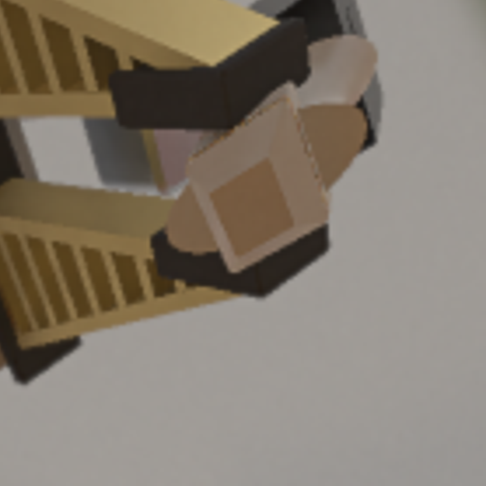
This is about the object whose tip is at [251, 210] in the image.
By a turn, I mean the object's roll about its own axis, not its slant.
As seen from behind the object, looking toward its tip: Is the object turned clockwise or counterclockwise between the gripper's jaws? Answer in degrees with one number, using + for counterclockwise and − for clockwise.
-14
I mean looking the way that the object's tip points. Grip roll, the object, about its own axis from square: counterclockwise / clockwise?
Clockwise
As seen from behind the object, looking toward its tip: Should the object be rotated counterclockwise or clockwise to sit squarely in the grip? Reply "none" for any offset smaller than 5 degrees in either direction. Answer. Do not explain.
Counterclockwise
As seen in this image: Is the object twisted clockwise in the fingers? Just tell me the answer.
No
